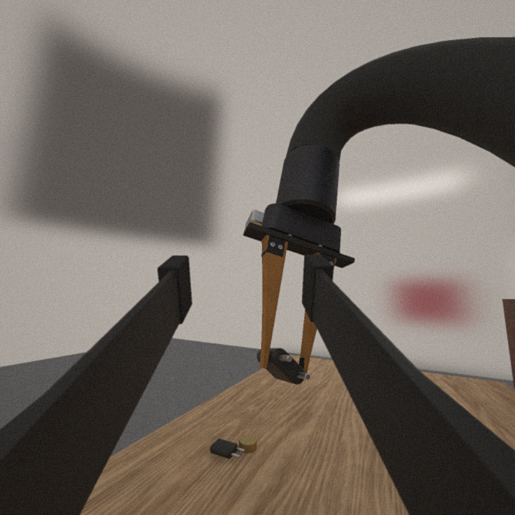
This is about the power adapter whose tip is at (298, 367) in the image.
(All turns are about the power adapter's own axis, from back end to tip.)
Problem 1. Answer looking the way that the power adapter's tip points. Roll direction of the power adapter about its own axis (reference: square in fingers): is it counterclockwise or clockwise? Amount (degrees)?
Counterclockwise, 31°
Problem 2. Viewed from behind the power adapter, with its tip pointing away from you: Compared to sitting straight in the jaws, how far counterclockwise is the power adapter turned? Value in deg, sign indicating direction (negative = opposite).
31
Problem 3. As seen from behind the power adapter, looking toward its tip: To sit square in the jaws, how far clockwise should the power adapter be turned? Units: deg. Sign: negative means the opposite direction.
31
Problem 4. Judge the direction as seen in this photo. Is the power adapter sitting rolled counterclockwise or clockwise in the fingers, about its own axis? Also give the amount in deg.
Clockwise, 31°
